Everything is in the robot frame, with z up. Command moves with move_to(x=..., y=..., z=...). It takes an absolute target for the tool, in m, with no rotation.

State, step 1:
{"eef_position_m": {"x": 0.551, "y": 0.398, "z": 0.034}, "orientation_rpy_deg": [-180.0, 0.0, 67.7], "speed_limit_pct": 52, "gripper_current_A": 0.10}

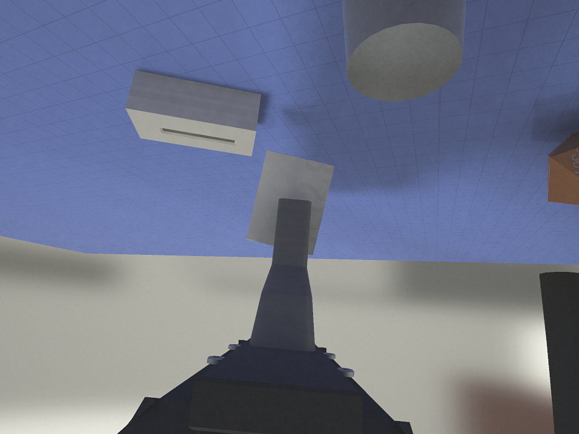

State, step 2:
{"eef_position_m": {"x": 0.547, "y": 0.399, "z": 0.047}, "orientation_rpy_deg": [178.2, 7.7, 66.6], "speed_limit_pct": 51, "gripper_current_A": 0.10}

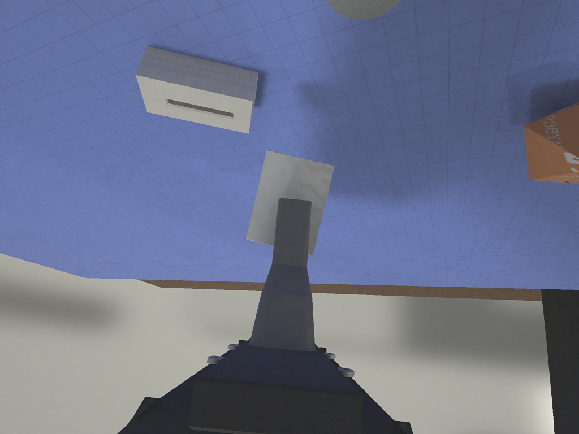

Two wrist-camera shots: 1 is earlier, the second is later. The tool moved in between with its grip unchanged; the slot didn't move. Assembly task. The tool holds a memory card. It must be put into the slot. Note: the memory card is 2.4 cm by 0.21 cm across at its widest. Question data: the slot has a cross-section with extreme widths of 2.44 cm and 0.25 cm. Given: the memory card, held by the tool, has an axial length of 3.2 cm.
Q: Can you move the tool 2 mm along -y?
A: move_to(x=0.547, y=0.397, z=0.047)

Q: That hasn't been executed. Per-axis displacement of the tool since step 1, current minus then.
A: {"x": -0.004, "y": 0.001, "z": 0.013}
